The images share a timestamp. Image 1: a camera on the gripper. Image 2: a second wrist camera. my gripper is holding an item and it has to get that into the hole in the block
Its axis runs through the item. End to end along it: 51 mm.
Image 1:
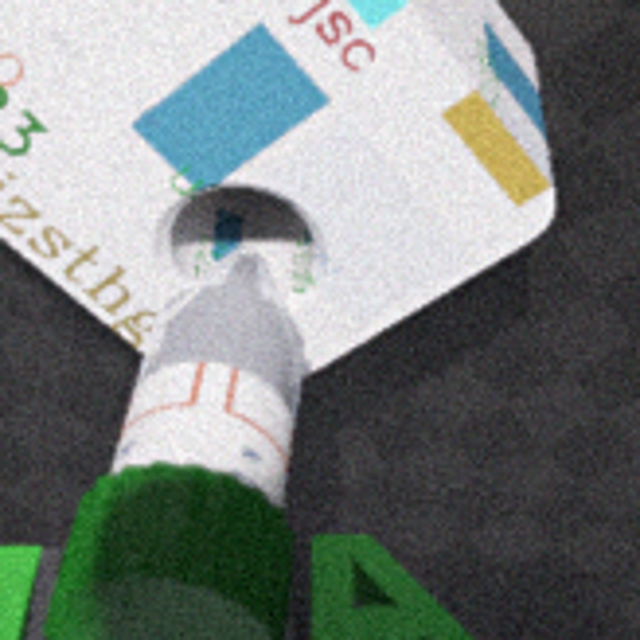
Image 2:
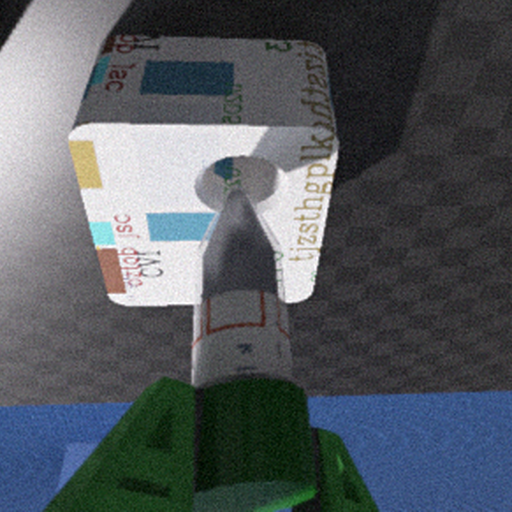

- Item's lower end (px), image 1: [247, 261]
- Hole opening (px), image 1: [240, 257]
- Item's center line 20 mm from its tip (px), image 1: [219, 388]
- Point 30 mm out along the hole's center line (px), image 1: [216, 457]
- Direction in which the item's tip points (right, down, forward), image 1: [0.07, -0.75, 0.65]
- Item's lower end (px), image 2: [237, 191]
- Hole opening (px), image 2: [241, 187]
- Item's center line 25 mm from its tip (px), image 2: [240, 312]
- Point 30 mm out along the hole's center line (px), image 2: [238, 333]
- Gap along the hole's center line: 0.11 cm
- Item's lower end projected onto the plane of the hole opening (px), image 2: [237, 186]
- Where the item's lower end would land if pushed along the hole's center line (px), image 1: [248, 255]

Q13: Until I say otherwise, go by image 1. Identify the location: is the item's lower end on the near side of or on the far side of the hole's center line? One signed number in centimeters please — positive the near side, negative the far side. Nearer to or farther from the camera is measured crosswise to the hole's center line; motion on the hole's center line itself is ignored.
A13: 0.05

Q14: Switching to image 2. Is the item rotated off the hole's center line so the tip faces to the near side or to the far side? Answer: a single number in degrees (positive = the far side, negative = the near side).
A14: -2.2

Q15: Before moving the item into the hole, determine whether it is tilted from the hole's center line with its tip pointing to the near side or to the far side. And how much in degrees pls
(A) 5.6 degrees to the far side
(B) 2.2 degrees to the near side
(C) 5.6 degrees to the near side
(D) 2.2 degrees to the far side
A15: B
